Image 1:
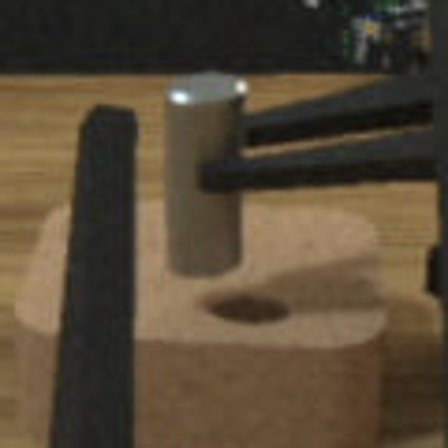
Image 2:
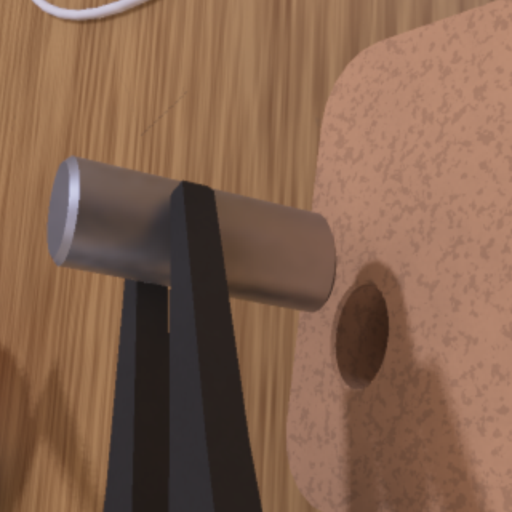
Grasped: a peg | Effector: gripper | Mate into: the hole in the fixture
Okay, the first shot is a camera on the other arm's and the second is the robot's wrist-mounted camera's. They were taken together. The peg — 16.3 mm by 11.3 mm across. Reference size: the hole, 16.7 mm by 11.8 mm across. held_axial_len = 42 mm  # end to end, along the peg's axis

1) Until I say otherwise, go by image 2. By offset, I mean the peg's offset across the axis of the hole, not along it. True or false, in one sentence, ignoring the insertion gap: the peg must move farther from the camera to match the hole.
False, it must not move farther from the camera.

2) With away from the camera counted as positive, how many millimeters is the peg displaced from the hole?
1.3 mm

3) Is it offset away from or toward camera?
Away

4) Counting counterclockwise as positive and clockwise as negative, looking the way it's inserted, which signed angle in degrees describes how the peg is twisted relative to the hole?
20°

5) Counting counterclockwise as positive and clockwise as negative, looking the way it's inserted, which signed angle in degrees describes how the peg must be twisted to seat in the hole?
-20°

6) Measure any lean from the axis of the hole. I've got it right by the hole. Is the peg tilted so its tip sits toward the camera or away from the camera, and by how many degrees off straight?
Tip toward the camera, 7°

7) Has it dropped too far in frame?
No
